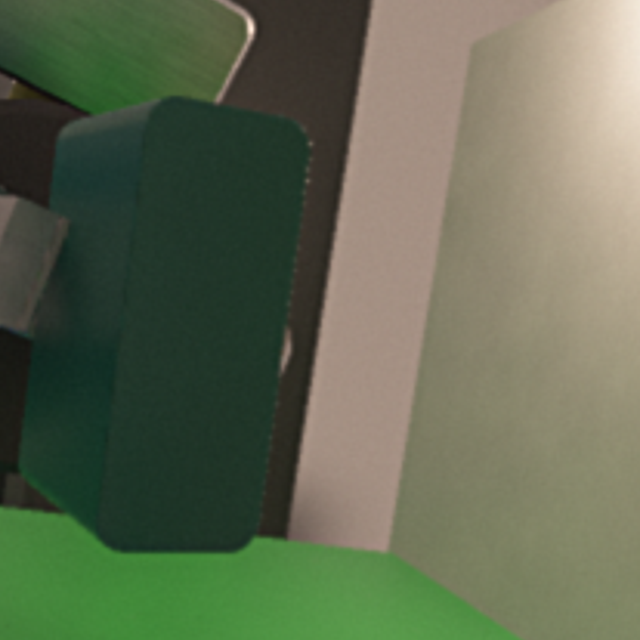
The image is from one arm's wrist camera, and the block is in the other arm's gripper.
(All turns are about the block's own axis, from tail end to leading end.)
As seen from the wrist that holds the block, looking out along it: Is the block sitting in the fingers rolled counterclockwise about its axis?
no
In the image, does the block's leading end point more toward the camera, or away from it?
toward
